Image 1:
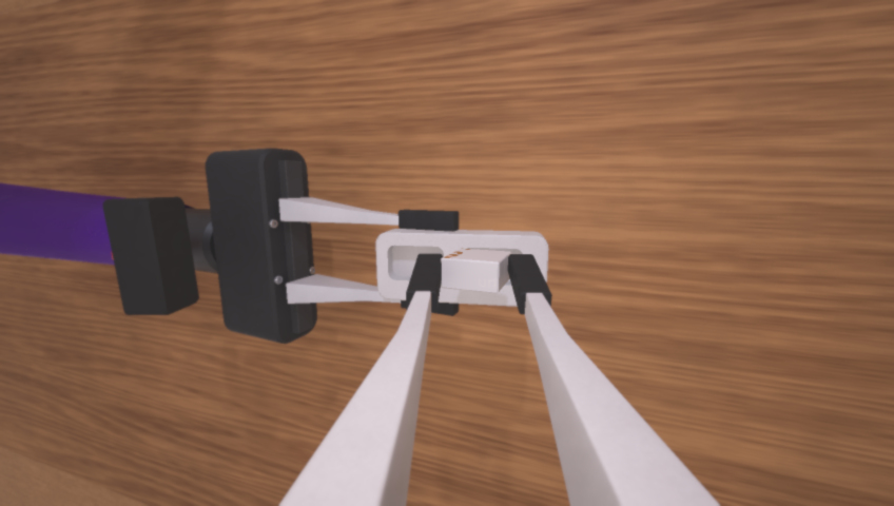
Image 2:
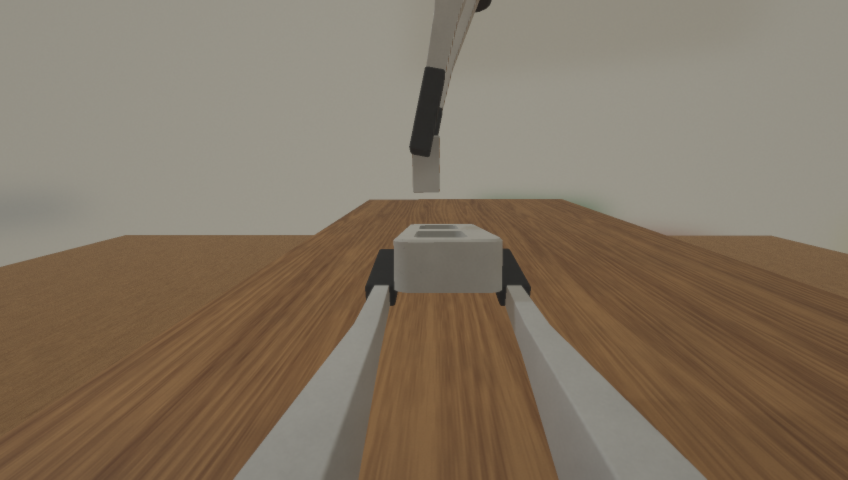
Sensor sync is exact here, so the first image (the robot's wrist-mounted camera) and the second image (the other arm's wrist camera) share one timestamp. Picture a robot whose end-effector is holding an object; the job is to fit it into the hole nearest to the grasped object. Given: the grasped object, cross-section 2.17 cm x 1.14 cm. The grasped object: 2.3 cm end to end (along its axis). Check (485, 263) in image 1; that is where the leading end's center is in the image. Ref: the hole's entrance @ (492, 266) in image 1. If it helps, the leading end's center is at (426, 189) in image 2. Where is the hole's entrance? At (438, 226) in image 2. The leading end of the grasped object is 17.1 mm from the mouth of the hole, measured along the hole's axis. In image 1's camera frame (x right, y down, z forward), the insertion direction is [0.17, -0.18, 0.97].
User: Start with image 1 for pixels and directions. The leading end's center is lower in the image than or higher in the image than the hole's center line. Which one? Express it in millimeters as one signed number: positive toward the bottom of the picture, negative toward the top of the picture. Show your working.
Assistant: Leading end at (485, 263), hole at (492, 266)
Gap along the axis ≈ 17.1 mm
Pushed straight in, it lands at (487, 255)
Its miss has a component of 10.9 px toward the top of the picture
Scale that way ≈ 2.12 px/mm
Offset = 10.9 / 2.12 = 5.1 mm
Final answer: -5.1
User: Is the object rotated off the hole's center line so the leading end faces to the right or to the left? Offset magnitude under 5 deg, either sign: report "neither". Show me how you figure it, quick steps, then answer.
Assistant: Leading end at (485, 263)
20 mm back along its center line: (470, 274)
If it were straight, that would be at (481, 274)
The difference has a component of 10.6 px to the left
At about 2.76 px/mm, that's 10.6 / 2.76 = 3.8 mm
Its tail end leans asin(3.8 / 20) = 11° that way, so its leading end points to the right
Final answer: Right
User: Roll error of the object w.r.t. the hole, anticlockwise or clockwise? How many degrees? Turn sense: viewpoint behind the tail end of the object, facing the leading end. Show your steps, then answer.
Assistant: Across its leading end, its midline runs from (484, 275) to (485, 250)
Matched to the hole, that would run from (484, 275) to (485, 250)
So it's rolled about 0°
Final answer: 0 deg
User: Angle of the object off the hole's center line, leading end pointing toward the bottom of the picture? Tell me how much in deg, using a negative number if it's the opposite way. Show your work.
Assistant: Leading end at (485, 263)
20 mm back along its center line: (470, 274)
If it were straight, that would be at (481, 274)
The difference has a component of 0.2 px toward the top of the picture
At about 2.68 px/mm, that's 0.2 / 2.68 = 0.1 mm
Its tail end leans asin(0.1 / 20) = 0° that way
Final answer: 0
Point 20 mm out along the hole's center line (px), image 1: (489, 277)
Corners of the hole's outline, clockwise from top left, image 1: (462, 247), (523, 248), (522, 285), (462, 283)
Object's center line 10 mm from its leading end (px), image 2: (426, 166)
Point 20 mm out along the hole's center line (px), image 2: (438, 182)
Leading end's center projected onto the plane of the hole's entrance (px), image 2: (426, 227)
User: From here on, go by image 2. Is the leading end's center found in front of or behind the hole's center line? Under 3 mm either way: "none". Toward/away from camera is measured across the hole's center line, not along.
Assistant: none
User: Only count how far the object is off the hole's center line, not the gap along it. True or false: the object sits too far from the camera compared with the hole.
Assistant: False
